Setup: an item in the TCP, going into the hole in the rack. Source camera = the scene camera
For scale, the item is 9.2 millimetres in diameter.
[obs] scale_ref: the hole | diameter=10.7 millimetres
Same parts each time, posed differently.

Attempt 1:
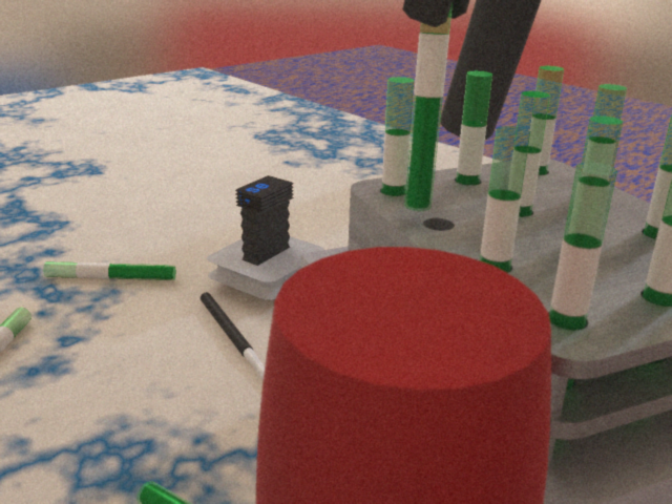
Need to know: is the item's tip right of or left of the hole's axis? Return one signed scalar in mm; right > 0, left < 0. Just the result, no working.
-8
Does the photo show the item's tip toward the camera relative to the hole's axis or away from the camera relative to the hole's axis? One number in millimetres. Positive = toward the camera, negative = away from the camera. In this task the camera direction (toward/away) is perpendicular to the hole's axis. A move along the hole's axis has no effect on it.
-3

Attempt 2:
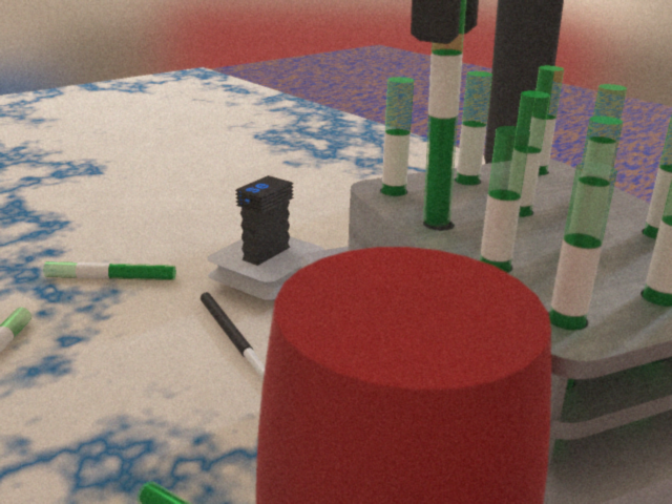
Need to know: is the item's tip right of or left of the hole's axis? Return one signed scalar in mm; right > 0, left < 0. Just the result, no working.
-1
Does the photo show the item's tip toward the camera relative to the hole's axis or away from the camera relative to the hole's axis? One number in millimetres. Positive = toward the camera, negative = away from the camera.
-2

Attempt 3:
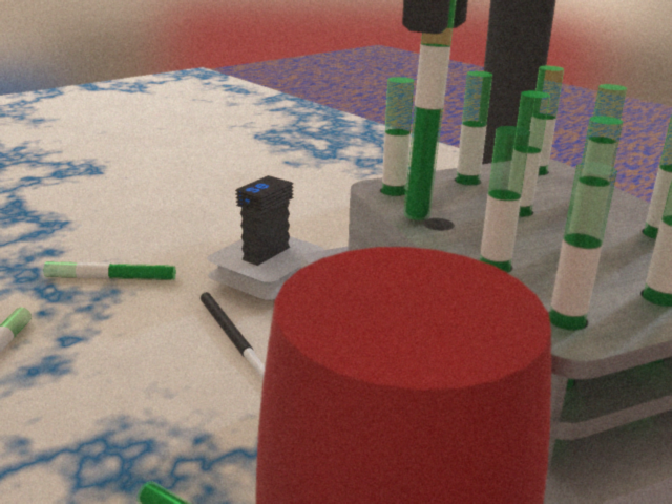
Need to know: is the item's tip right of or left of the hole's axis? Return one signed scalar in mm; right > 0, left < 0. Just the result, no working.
-8
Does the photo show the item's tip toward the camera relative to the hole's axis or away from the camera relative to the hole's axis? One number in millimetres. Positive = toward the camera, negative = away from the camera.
-3

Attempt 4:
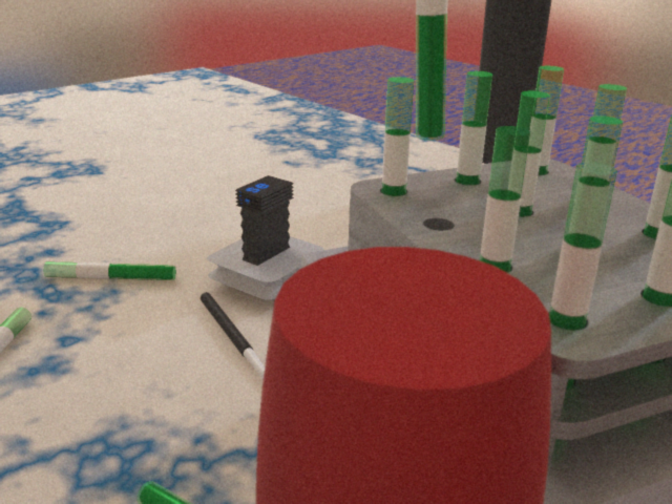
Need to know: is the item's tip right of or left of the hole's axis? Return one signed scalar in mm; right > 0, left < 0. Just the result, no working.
-5
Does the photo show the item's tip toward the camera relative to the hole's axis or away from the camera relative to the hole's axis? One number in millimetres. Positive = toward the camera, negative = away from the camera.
0

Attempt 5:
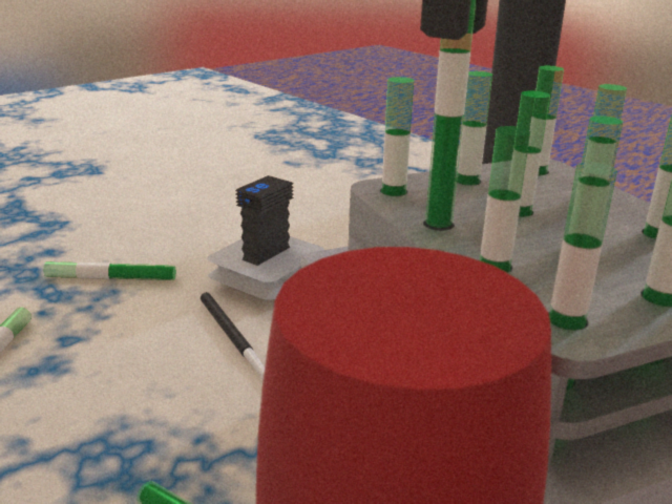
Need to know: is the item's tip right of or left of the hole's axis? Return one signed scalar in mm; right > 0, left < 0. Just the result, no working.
0
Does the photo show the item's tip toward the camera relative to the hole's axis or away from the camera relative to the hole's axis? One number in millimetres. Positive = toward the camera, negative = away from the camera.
0

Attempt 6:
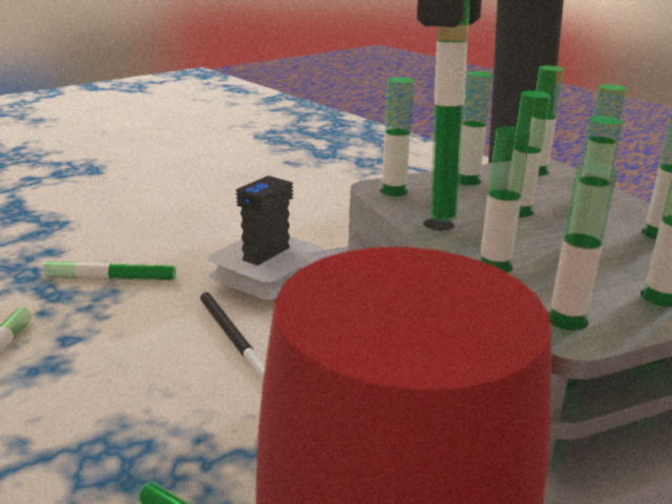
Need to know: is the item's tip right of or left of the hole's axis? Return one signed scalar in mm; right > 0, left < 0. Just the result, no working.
1
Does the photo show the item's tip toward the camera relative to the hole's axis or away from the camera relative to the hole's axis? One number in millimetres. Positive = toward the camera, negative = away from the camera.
1

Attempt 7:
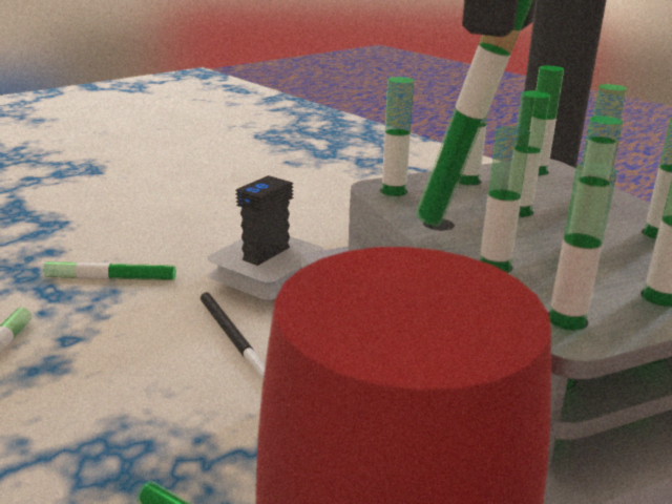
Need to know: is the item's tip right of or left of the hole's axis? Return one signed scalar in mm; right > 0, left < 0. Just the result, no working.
-3
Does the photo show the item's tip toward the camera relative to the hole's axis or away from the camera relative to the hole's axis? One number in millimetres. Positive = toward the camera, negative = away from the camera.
10

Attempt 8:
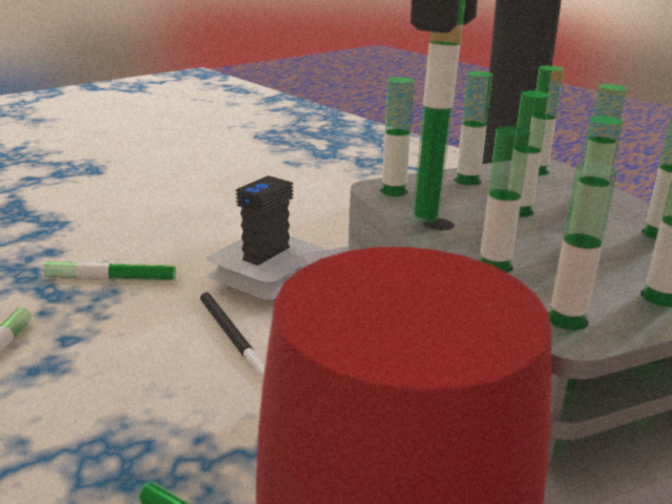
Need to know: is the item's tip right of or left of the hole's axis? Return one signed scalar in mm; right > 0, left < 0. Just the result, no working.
-5
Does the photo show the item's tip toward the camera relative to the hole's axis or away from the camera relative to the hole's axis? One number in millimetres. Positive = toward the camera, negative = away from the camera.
1
